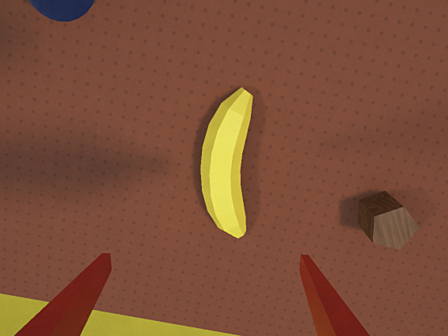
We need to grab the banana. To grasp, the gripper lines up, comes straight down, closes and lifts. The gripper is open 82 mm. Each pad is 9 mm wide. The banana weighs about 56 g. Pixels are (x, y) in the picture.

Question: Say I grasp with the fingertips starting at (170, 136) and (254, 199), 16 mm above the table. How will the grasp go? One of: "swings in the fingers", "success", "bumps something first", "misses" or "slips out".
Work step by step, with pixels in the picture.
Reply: Way in: clear.
The fingers overlap it by 11 mm from their tips.
They meet a corner or a slope.
That's too steep for friction to hold.
Answer: slips out
